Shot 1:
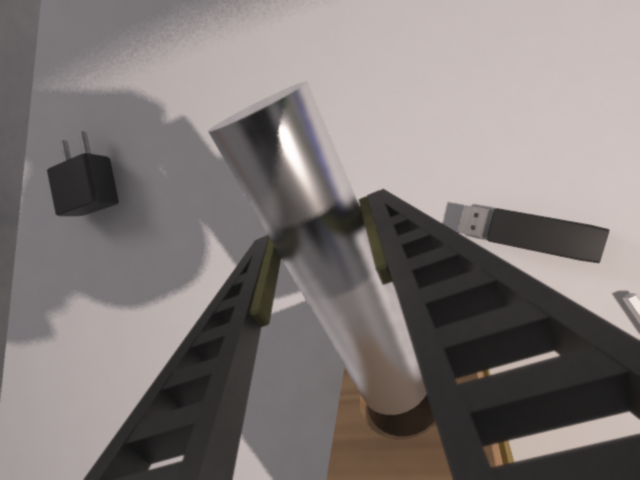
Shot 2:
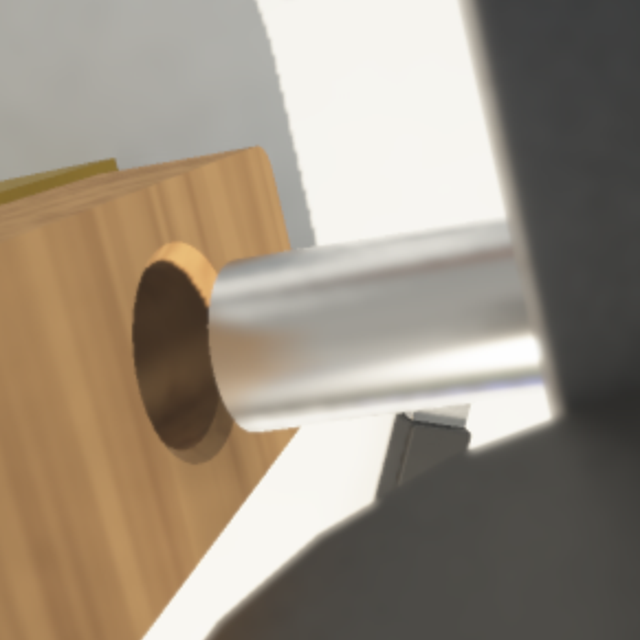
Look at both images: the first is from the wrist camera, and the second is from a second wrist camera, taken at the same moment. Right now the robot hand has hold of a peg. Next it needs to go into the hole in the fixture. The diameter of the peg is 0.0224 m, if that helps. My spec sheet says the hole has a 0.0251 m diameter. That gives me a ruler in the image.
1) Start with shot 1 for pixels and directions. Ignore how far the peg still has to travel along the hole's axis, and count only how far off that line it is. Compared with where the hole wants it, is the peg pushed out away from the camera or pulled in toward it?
Pulled in

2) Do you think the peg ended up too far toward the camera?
Yes
